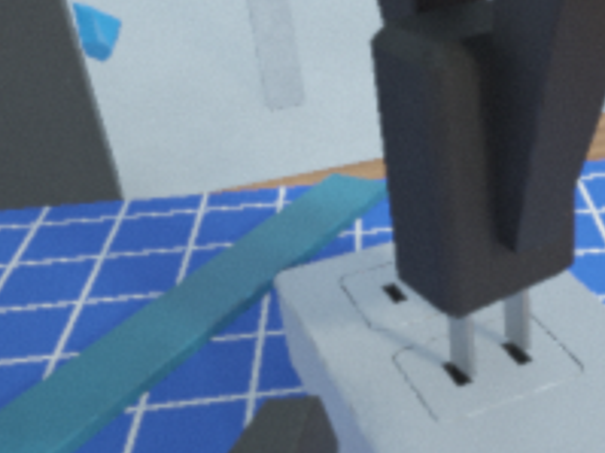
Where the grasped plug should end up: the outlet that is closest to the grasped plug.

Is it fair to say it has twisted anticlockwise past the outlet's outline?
Yes

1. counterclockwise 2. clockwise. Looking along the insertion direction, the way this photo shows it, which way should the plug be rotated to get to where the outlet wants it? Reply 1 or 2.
2

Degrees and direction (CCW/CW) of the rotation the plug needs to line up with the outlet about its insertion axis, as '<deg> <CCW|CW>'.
9 CW
